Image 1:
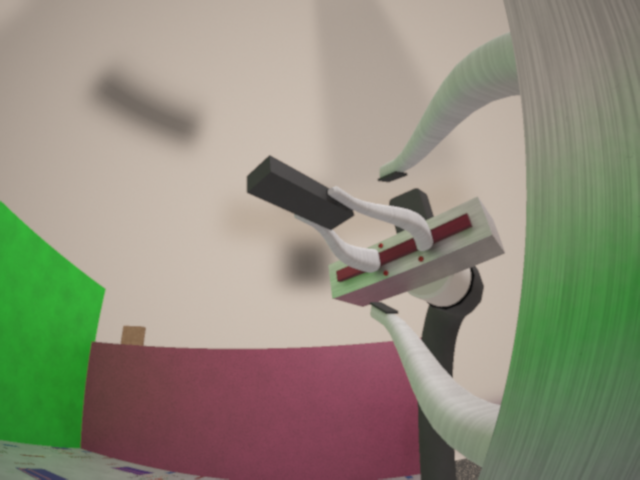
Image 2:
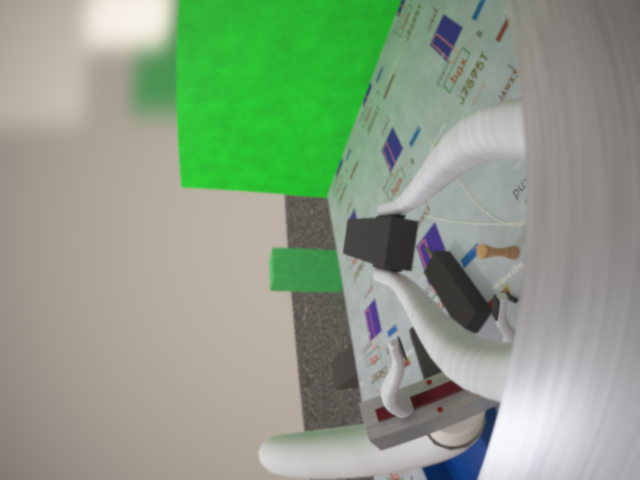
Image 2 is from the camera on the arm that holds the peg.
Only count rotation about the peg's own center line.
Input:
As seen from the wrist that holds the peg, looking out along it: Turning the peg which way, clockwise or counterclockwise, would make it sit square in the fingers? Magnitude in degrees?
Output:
4° counterclockwise

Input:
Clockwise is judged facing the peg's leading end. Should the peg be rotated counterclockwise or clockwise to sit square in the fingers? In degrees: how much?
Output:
4° clockwise

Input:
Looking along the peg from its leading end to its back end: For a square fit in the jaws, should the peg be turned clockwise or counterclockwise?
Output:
clockwise
